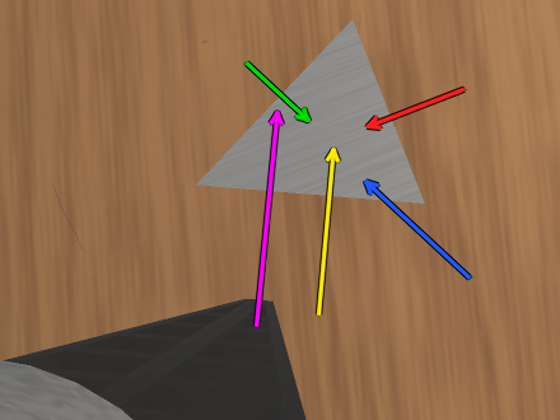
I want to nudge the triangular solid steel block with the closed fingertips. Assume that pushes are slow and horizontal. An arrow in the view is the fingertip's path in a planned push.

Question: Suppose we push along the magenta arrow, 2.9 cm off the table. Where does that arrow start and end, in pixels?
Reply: From [256, 325] to [277, 112]

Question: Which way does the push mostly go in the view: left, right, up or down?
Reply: up

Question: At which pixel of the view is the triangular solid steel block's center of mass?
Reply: [331, 139]

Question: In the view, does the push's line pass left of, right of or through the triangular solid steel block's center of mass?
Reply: Left of it

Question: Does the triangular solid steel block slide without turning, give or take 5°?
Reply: No
